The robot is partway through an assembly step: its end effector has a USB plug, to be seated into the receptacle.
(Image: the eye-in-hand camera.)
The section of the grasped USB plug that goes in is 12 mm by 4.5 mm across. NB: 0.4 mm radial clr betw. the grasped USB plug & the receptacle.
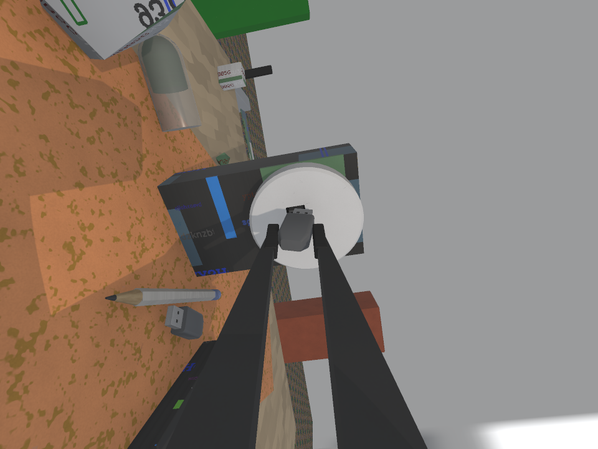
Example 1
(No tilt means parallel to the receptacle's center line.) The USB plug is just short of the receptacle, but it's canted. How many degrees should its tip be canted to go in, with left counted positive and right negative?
+10°
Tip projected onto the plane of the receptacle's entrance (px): (303, 210)
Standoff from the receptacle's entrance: 3 mm
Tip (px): (303, 211)
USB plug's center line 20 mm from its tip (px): (298, 227)
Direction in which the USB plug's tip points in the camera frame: [0.18, -0.49, 0.85]
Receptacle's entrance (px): (295, 209)

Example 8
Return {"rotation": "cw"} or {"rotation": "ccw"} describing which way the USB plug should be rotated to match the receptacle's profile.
{"rotation": "ccw"}

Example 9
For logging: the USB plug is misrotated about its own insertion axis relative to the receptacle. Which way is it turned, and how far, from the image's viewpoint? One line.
clockwise 10 degrees

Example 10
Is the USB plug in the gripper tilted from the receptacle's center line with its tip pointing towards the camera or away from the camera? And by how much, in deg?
2° towards

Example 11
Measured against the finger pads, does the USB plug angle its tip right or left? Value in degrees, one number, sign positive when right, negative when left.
11
